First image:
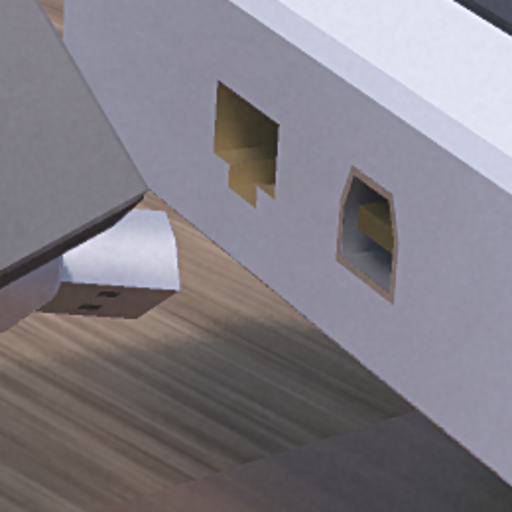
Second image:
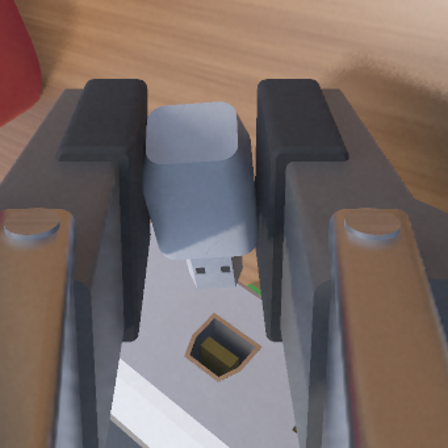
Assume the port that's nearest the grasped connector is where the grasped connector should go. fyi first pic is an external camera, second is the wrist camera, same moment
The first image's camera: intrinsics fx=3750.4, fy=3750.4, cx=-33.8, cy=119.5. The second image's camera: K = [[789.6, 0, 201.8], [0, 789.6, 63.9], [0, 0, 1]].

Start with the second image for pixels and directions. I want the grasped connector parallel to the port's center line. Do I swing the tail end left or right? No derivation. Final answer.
Right
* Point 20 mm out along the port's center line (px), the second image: [220, 271]
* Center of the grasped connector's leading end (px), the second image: [216, 266]
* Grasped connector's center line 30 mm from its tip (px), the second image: [194, 145]
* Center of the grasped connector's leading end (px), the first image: [156, 263]
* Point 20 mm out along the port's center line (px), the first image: [159, 260]
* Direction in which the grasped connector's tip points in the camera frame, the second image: [0.10, 0.68, 0.73]
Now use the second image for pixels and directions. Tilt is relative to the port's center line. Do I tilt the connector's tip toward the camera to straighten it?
Yes.
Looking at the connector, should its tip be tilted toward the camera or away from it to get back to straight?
toward
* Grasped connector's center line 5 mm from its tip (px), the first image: [103, 259]
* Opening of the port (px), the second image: [219, 348]
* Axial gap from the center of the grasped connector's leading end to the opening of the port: 20.6 mm
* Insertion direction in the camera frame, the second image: [0.01, 0.80, 0.60]
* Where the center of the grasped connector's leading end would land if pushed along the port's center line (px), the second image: [215, 346]
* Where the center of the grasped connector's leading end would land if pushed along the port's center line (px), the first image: [373, 233]
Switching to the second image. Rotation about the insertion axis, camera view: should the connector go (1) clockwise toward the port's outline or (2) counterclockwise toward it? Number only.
1
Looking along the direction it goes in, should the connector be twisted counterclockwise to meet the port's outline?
No.
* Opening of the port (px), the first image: [368, 231]
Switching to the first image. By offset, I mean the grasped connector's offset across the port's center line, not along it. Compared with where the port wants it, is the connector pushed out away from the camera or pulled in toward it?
Pulled in
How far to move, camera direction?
0.7 mm away from the camera.
